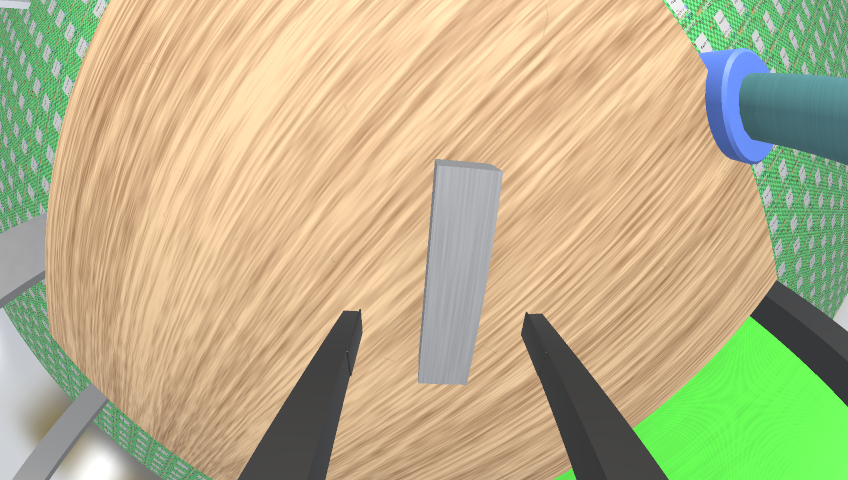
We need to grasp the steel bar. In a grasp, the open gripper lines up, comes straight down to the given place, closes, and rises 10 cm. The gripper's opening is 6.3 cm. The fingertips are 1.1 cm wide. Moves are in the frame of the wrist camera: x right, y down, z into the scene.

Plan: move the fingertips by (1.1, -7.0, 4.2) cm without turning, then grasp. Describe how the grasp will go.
It swings in the fingers, since they grip too far from its center of mass.

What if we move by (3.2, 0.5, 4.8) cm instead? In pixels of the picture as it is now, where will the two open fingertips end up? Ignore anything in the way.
(440, 308) and (552, 307)

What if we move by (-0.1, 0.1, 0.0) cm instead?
(358, 323) and (519, 326)

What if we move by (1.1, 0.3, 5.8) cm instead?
(401, 301) and (511, 302)

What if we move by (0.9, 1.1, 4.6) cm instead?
(395, 321) and (512, 322)

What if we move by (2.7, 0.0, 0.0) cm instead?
(432, 322) and (582, 319)

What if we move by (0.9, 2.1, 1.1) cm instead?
(389, 361) and (532, 360)

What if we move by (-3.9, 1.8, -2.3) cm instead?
(247, 375) and (422, 393)

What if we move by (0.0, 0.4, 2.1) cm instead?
(370, 318) and (509, 320)
